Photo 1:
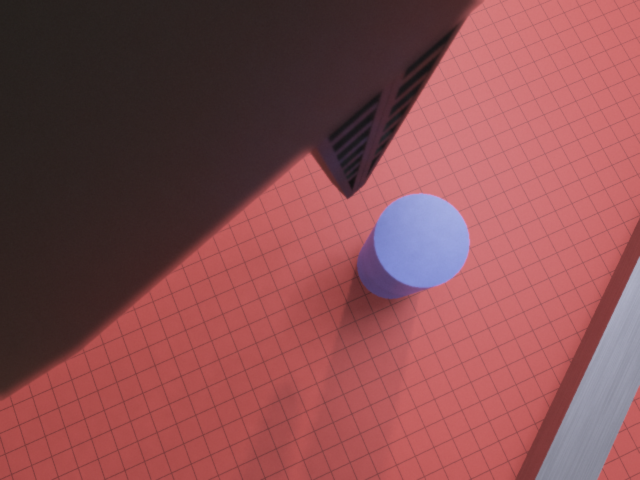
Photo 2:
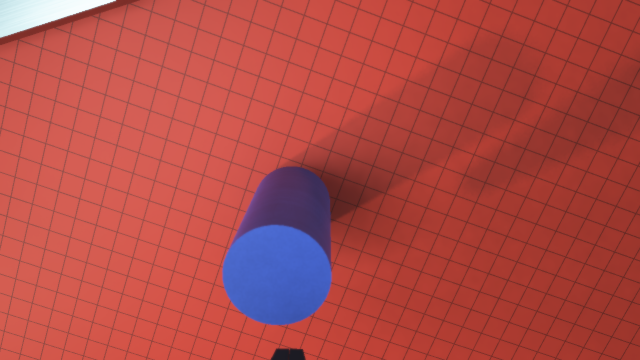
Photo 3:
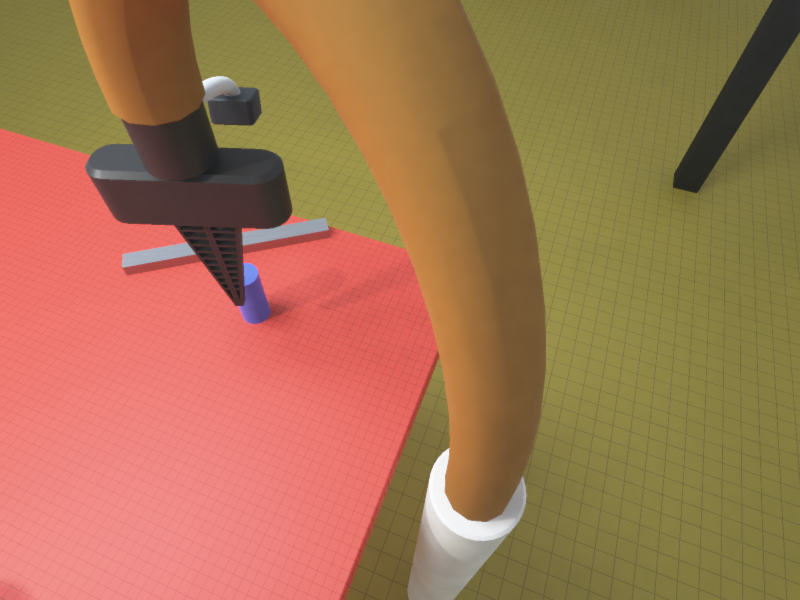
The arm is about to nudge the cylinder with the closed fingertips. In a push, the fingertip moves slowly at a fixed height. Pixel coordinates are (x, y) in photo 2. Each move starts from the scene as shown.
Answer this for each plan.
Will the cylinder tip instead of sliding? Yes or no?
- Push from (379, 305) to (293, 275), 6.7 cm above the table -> Yes
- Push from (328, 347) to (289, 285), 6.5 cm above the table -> Yes
